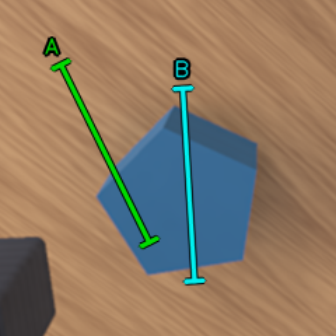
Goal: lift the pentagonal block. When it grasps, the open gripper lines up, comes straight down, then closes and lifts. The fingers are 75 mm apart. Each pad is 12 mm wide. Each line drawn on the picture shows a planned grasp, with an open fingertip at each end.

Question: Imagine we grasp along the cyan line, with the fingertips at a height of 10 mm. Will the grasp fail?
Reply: No.
